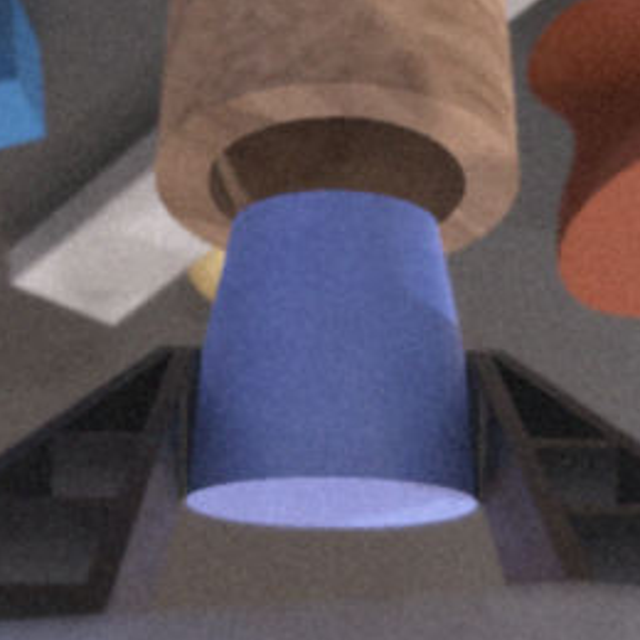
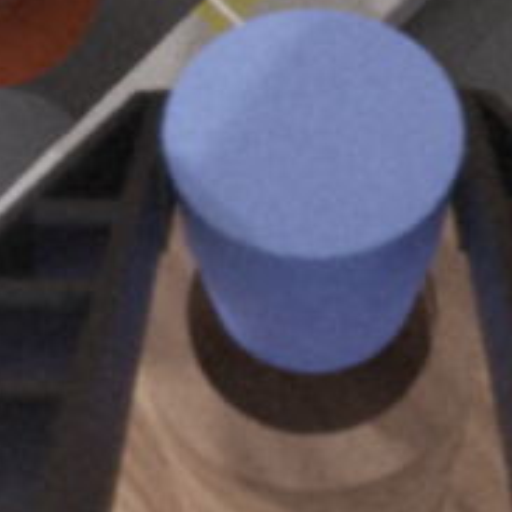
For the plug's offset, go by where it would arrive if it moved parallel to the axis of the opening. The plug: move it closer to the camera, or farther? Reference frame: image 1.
Closer
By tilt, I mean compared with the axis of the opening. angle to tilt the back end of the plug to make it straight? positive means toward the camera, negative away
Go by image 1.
+9°
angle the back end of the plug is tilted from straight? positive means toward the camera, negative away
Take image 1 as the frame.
-9°
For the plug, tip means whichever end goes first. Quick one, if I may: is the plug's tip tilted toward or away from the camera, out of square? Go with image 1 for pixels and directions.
Toward
